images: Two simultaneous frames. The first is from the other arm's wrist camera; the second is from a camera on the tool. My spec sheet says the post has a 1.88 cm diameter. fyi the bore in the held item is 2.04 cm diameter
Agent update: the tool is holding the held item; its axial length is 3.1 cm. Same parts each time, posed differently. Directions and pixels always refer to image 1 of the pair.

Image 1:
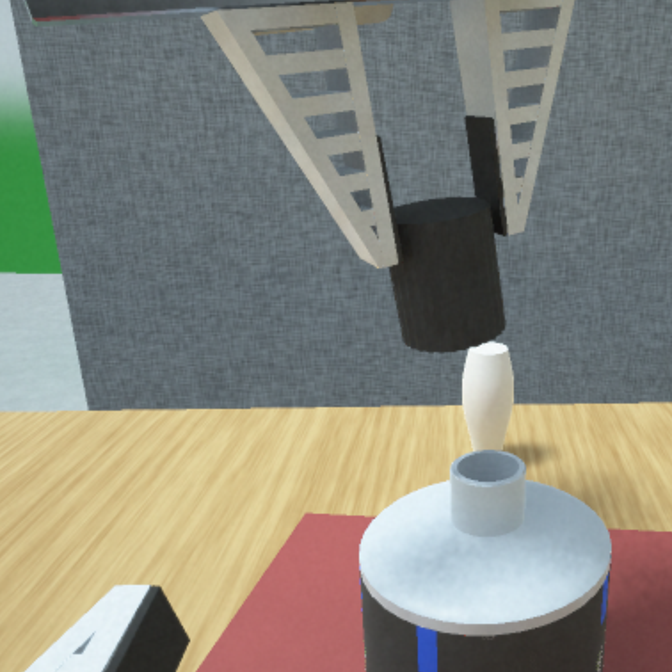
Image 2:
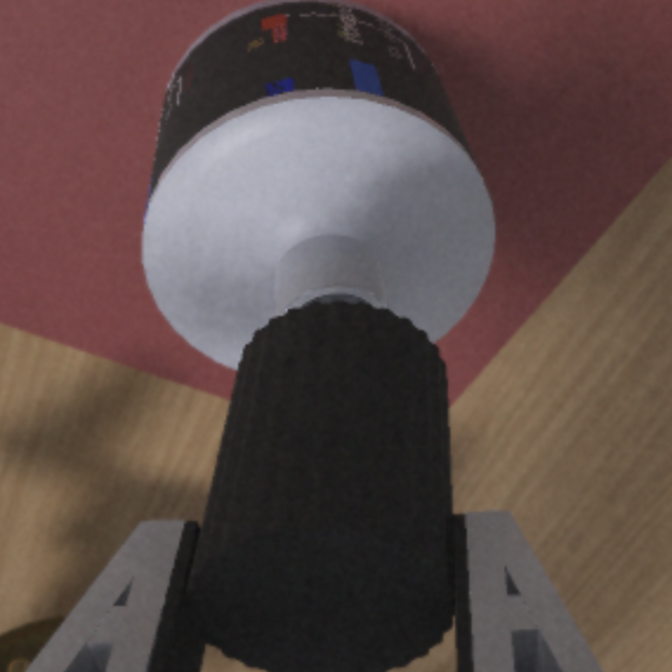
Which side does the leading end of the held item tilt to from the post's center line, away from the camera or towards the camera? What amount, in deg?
5° away
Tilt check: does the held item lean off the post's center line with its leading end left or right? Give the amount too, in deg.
8° right
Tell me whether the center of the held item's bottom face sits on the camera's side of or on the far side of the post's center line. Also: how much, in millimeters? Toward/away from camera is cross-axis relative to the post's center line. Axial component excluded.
16 mm to the far side
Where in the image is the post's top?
(488, 466)
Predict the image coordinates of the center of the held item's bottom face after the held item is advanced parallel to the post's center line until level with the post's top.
(455, 438)

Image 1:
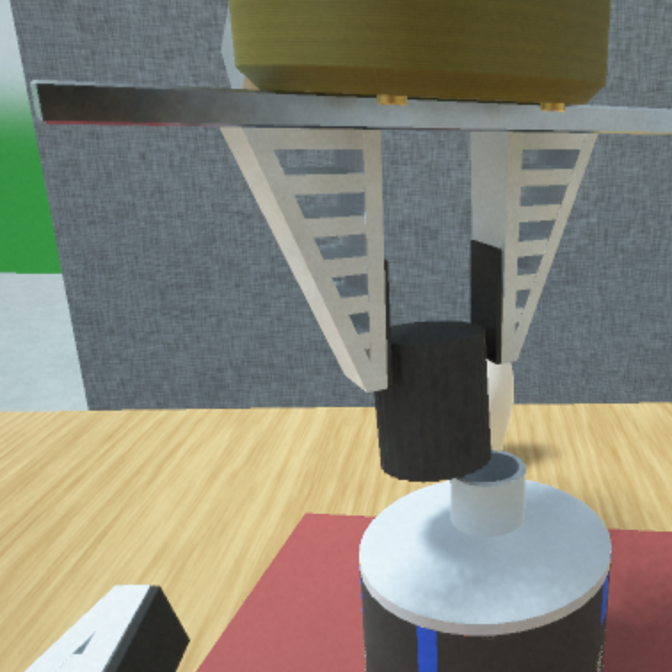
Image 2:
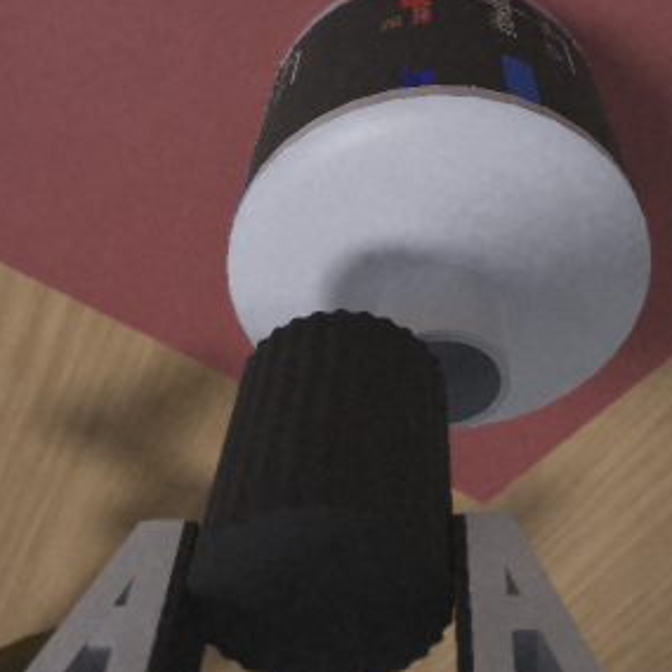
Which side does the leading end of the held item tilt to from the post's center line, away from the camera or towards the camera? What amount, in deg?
6° towards
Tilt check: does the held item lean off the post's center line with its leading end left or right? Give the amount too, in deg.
3° right
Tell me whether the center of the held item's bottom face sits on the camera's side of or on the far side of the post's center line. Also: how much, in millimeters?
4 mm to the camera's side
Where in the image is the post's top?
(488, 466)
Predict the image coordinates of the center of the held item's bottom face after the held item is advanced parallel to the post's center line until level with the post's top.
(437, 475)

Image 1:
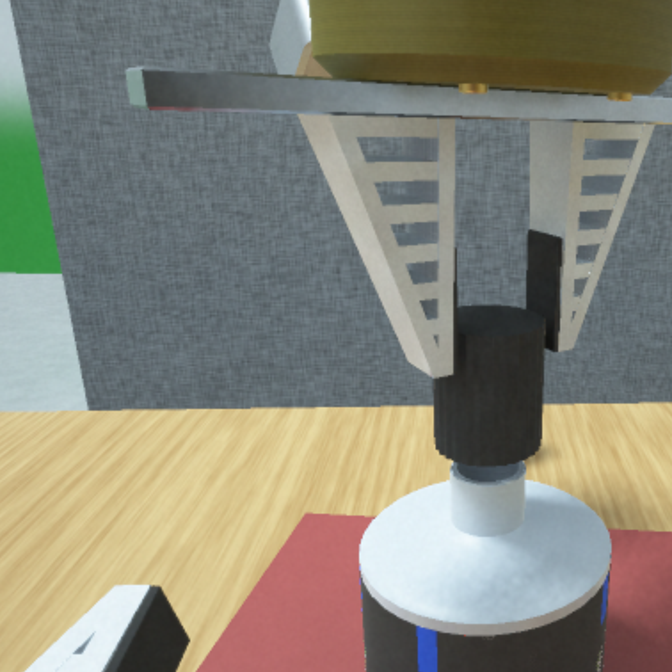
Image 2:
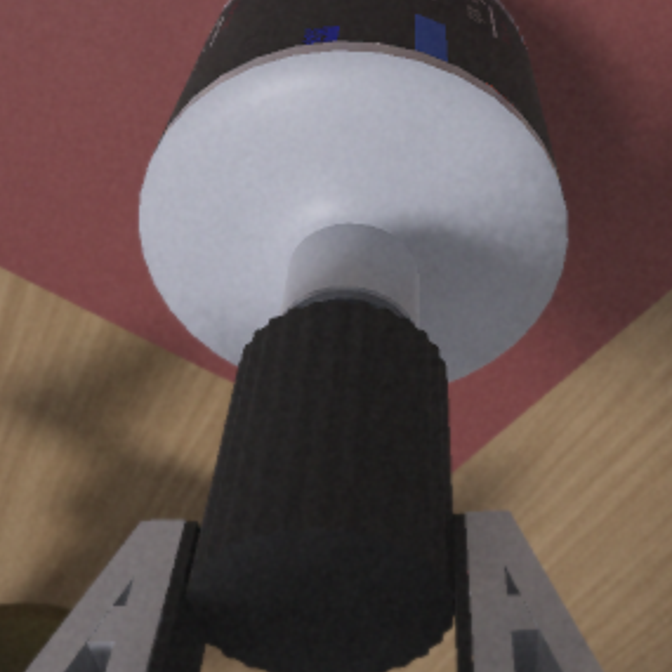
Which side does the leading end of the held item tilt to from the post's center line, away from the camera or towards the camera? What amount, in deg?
0°
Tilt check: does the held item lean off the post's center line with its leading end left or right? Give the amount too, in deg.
0°
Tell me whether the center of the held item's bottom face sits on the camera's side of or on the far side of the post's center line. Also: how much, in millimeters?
0 mm
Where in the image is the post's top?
(488, 466)
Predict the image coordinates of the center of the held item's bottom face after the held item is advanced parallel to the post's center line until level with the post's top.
(488, 466)

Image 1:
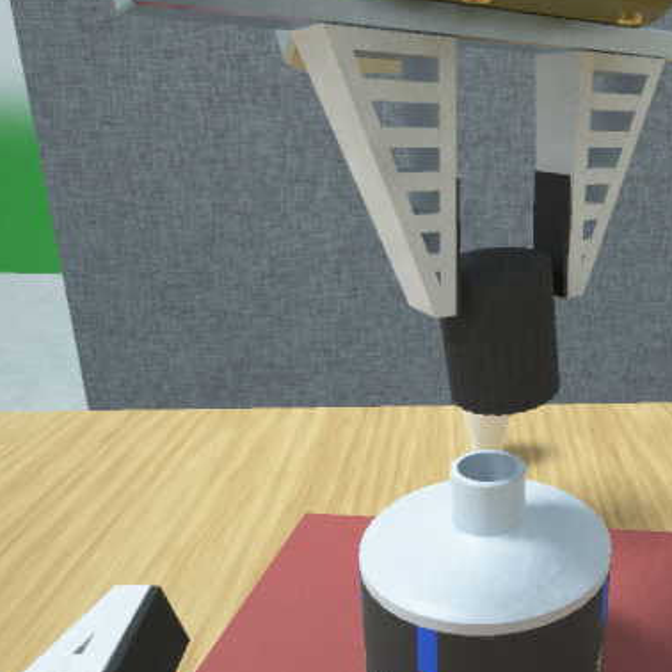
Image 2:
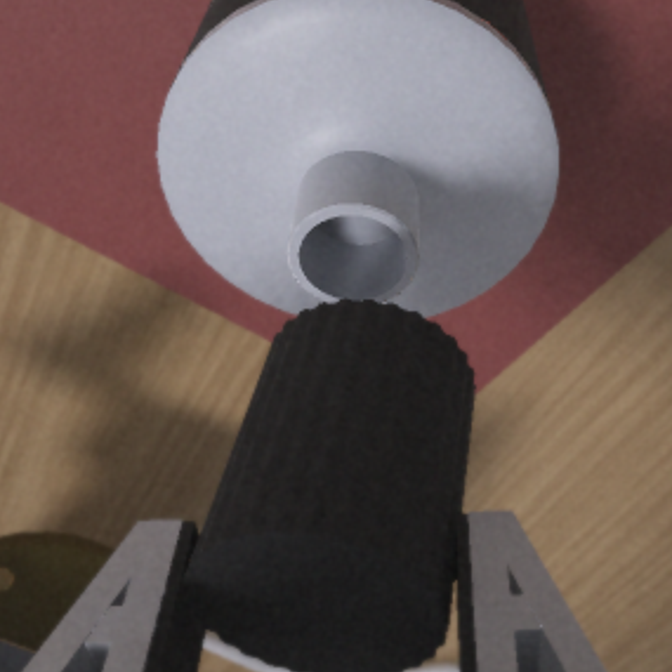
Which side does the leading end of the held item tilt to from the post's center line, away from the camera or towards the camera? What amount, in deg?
5° away
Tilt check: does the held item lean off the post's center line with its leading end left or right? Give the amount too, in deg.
6° right
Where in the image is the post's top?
(488, 466)
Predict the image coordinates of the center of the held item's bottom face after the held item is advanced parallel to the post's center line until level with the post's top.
(504, 466)

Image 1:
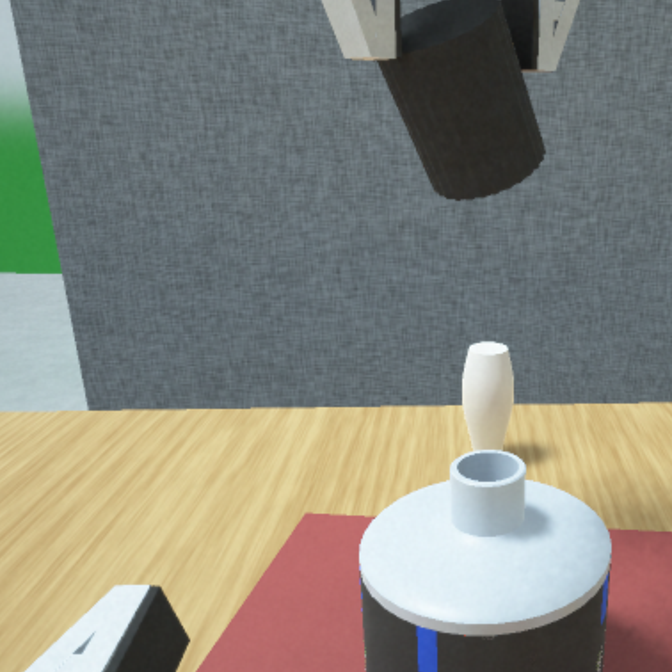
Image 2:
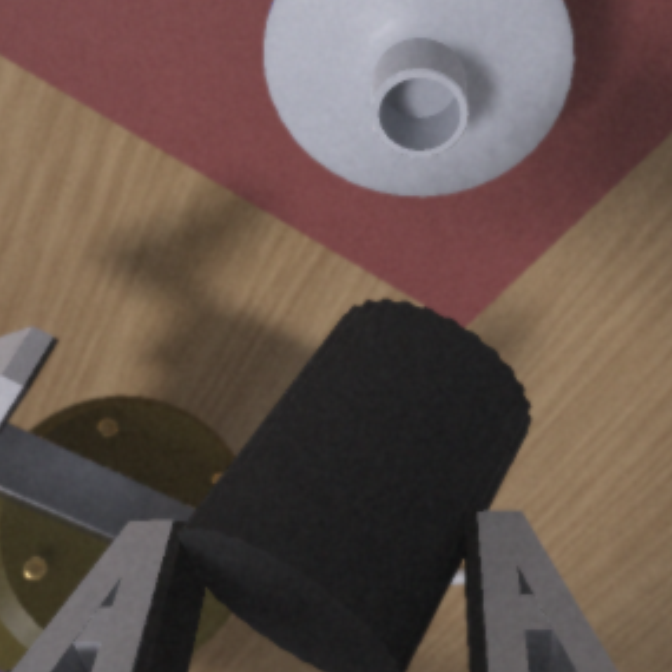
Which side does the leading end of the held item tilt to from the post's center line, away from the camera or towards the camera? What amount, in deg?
23° away
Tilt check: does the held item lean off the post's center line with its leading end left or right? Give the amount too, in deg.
19° right
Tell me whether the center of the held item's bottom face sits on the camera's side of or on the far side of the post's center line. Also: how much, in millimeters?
3 mm to the far side
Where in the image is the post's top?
(488, 466)
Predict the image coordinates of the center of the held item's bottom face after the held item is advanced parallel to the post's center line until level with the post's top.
(486, 460)
